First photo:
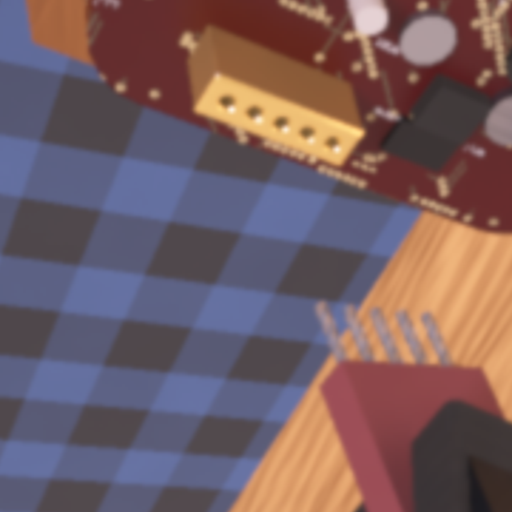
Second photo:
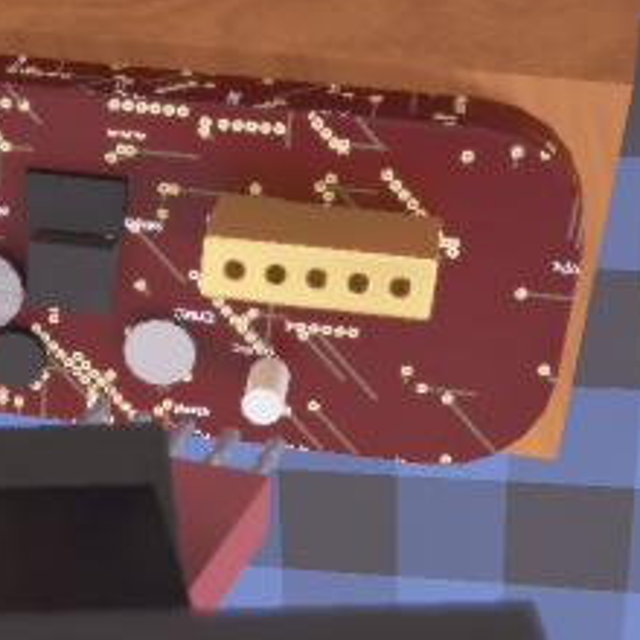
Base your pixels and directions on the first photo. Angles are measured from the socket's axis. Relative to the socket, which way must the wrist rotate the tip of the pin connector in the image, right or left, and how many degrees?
Right, 8 degrees
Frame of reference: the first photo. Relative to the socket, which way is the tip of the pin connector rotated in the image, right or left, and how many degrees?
Left, 8 degrees
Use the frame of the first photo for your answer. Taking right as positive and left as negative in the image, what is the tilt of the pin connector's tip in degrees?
-8°
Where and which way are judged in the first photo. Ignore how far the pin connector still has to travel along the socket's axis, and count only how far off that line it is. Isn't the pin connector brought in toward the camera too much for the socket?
No
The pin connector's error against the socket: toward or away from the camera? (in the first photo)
Away
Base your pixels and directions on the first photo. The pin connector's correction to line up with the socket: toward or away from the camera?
Toward
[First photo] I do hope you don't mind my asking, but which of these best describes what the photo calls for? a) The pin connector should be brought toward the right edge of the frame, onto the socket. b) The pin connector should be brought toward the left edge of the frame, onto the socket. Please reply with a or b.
b
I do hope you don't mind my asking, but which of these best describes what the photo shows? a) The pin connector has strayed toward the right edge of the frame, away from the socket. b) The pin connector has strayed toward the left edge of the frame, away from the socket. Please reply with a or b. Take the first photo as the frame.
a
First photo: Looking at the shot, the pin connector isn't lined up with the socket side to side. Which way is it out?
Right
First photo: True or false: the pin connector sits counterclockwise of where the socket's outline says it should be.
True.
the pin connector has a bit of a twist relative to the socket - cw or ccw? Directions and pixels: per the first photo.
ccw
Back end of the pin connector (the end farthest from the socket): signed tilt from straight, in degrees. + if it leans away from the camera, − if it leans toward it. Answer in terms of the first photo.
10°
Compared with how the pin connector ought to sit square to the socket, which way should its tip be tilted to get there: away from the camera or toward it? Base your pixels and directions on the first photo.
Away from the camera
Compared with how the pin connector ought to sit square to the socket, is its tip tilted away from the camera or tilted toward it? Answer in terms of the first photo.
Toward it
